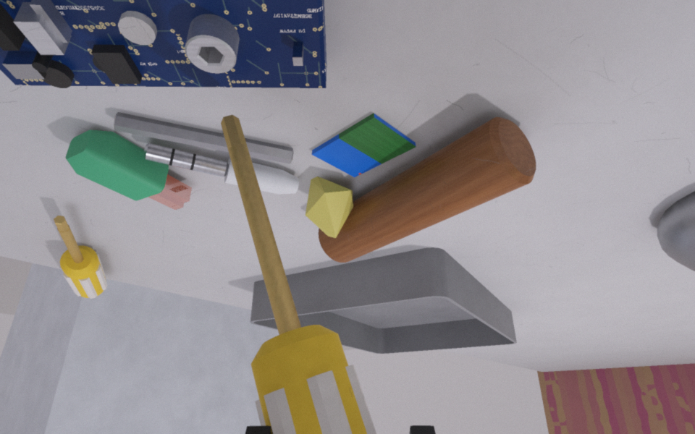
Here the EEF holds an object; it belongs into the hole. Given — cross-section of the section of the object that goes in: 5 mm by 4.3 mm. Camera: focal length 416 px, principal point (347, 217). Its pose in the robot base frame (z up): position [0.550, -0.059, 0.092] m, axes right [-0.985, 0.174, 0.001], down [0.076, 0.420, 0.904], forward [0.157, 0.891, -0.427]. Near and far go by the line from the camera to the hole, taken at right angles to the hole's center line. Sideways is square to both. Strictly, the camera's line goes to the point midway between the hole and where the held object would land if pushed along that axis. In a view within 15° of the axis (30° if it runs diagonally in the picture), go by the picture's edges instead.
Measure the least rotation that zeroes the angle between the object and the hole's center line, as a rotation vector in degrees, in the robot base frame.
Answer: [5, 19, 0]
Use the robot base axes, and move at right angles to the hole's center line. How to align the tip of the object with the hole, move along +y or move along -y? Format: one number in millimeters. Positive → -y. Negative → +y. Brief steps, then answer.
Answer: Move right ≈ -6.8 mm, along [-0.85, 0.52, 0.00]
Move to the far side ≈ -18.3 mm, along [0.52, 0.85, 0.00]
y: -6.8 × 0.52 + -18.3 × 0.85 = -19.1 mm
Final answer: 19.1
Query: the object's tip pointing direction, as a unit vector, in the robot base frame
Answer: [0.32, -0.09, -0.94]
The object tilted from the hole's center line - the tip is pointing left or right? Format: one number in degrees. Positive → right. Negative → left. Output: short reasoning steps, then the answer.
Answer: Tip at (229, 119)
50 mm back along its center line: (279, 293)
If it were straight, that would be at (202, 304)
The difference has a component of 73.3 px right
At about 4.6 px/mm, that's 73.3 / 4.6 = 15.9 mm
Its rear end leans asin(15.9 / 50) = 19° that way, so its tip points left
Final answer: -19
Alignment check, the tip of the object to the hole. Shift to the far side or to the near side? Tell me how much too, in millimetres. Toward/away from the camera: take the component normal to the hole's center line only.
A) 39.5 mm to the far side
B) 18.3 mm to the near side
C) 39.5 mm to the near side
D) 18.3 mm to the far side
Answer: B
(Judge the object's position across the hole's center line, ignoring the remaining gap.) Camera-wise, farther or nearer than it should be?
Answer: Farther
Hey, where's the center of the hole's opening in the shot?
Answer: (210, 56)
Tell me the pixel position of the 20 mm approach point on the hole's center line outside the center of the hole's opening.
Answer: (197, 127)
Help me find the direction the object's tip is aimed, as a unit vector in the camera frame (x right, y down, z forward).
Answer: [-0.33, -0.87, 0.37]
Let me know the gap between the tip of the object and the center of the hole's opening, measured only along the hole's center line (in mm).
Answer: 2.6
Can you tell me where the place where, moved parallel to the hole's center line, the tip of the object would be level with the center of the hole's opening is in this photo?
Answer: (230, 112)
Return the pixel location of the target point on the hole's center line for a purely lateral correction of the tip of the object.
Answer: (209, 65)
